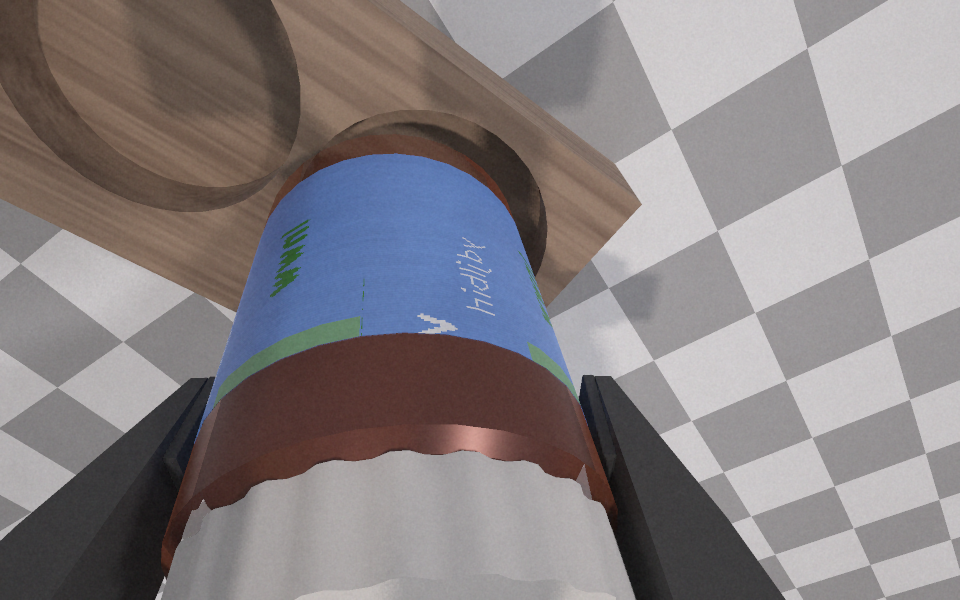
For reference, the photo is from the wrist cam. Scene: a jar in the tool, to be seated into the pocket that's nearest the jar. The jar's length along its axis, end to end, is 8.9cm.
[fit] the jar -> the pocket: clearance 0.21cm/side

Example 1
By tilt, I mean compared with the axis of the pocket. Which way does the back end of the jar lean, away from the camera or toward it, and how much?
Away from the camera, 4.0 degrees.

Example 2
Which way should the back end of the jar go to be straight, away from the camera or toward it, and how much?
Toward the camera, 4.0 degrees.
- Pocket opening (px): x=422, y=238
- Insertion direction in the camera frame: [-0.02, -0.55, 0.83]
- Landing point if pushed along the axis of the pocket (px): x=397, y=238
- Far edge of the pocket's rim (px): x=402, y=335
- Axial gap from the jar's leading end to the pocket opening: 5.2 mm

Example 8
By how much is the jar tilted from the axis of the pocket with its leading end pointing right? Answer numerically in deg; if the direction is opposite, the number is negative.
-7.8

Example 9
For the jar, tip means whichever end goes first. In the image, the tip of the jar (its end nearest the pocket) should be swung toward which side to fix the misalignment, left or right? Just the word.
right
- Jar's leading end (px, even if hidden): x=395, y=248
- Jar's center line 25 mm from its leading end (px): x=397, y=316
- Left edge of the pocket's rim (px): x=294, y=211
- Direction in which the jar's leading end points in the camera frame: [-0.13, -0.63, 0.77]
